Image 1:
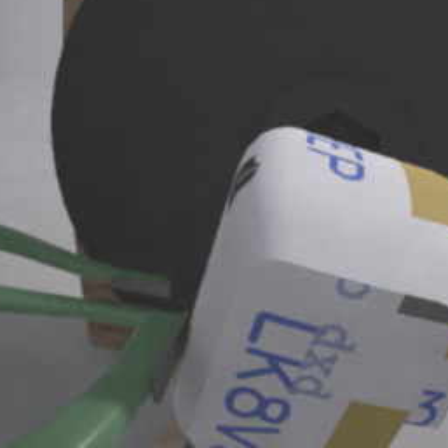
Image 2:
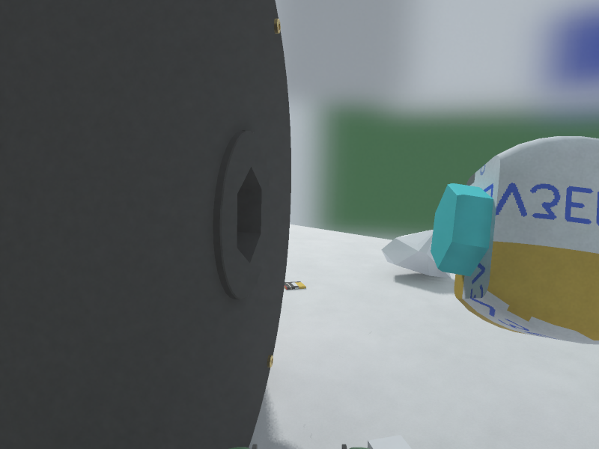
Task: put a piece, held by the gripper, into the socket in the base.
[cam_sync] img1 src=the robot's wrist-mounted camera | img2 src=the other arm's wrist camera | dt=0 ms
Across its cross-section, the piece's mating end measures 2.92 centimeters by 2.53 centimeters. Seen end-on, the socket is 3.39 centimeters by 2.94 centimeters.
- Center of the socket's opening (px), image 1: (335, 158)
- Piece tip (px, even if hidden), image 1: (321, 223)
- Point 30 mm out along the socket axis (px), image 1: (331, 183)
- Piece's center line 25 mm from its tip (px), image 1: (318, 281)
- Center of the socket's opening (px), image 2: (250, 215)
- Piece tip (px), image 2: (442, 225)
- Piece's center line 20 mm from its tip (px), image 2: (507, 236)
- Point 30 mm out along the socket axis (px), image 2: (336, 220)
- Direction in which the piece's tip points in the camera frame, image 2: [-0.98, -0.16, 0.10]
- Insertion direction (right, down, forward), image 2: [-0.99, -0.05, 0.16]
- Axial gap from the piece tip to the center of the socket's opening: 63.9 mm
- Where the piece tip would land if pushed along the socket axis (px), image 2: (249, 216)
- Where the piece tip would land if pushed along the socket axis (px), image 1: (333, 158)
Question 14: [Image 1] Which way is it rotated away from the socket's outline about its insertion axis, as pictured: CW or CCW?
CW
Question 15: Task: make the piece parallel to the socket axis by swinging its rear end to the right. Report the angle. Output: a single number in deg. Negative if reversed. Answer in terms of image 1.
-2
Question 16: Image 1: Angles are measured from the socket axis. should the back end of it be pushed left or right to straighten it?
left
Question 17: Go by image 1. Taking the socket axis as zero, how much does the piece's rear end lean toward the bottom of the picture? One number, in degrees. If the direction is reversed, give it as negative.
7
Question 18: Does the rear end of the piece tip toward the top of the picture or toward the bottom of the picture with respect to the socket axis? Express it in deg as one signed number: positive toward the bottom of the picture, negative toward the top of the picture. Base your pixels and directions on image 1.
7
